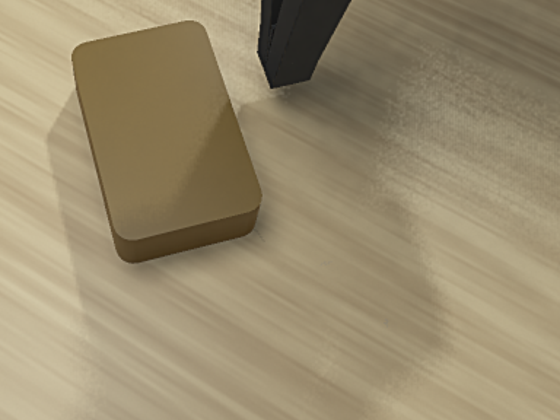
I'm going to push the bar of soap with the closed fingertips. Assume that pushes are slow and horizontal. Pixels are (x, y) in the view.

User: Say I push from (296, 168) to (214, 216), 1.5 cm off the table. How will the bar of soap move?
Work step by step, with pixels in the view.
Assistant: In the view, it goes mostly left.
The center of mass is at (162, 137).
The push's line passes below the center of mass.
Pushing left, below the center of mass, turns it clockwise.
Answer: It slides, and turns clockwise by about 25° (seen from above).
